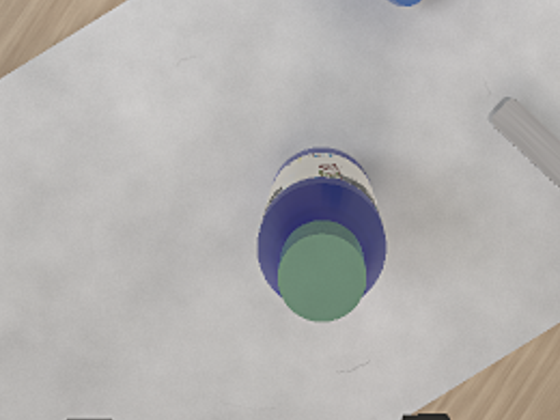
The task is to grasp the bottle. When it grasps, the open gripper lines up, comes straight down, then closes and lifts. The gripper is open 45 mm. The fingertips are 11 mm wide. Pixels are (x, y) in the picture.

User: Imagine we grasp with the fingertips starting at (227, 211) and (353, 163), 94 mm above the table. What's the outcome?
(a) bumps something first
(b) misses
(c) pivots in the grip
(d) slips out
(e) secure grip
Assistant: b
